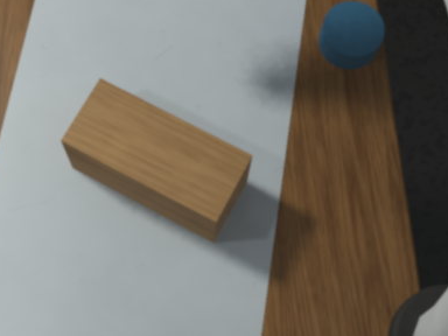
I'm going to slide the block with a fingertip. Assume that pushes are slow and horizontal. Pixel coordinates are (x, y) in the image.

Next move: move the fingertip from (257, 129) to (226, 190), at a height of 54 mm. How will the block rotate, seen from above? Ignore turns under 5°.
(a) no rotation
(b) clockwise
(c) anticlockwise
b
